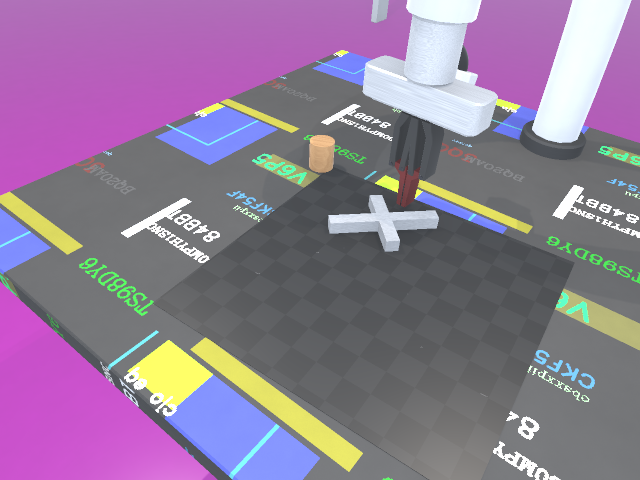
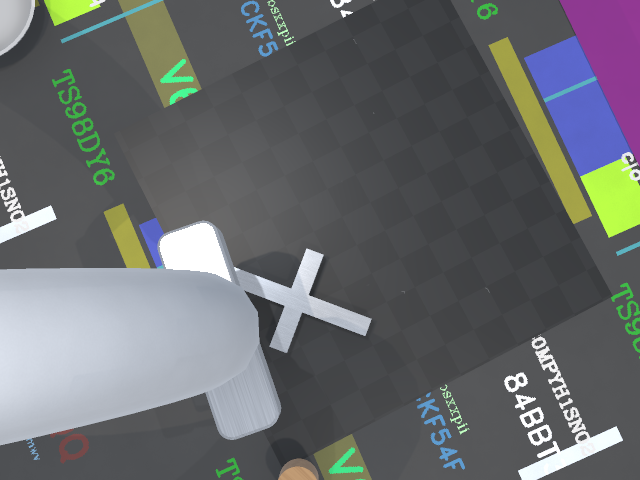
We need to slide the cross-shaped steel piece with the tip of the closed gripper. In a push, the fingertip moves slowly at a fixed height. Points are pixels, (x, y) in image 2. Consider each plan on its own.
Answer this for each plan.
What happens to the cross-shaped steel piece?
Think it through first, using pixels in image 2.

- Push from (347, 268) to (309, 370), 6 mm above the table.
Center of mass: (296, 300)
Looking along the push, its line passes 30 mm left of the center of mass.
Pushing on the left turns it clockwise.
Answer: It slides, and turns clockwise by about 55° (seen from above).

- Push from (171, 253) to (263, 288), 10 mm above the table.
Center of mass: (296, 300)
The line of the push goes through the center of mass.
That leaves almost no lever to turn it.
Answer: It slides along with almost no turn.

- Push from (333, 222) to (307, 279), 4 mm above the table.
Center of mass: (296, 300)
The line of the push goes through the center of mass.
That leaves almost no lever to turn it.
Answer: It slides along with almost no turn.
